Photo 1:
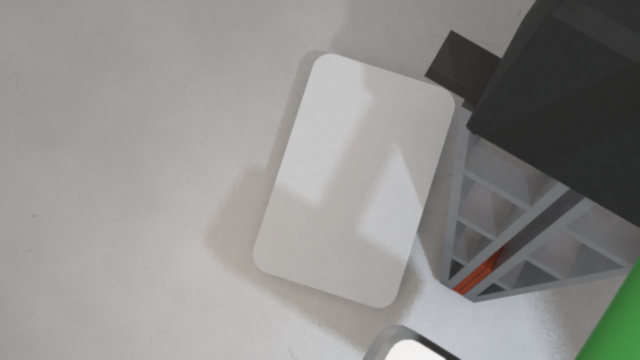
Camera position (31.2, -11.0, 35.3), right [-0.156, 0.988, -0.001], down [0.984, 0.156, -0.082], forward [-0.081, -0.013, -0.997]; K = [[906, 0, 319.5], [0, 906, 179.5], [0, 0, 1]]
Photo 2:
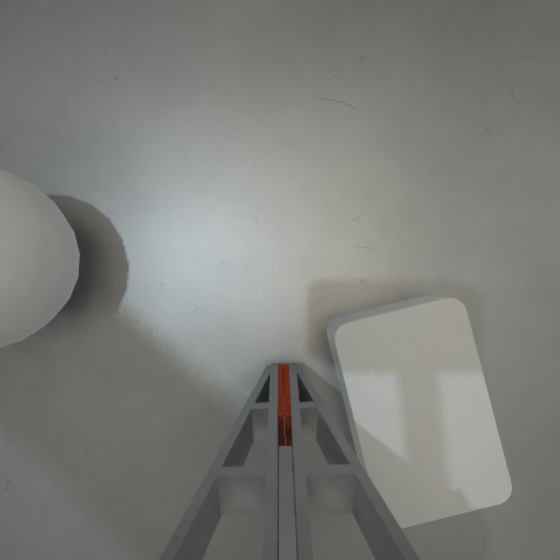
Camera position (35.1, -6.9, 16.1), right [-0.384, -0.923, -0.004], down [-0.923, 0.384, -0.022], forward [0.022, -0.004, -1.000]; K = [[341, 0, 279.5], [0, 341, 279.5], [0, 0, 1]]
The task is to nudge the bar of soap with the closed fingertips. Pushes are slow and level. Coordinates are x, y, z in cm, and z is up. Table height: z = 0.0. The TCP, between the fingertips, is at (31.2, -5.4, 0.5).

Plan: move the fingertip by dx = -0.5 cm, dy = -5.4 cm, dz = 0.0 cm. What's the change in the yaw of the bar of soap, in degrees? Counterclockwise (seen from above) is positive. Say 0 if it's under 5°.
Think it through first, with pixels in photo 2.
The push goes from (283, 378) to (396, 343).
In photo 2, it goes mostly right.
The center of mass is at (411, 402). Projected to the push's height, it's at (404, 396).
The push's line passes above the center of mass.
Pushing right, above the center of mass, turns it clockwise.
Answer: -29

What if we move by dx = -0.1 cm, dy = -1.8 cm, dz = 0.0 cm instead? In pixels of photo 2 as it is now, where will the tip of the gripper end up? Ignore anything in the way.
(321, 365)
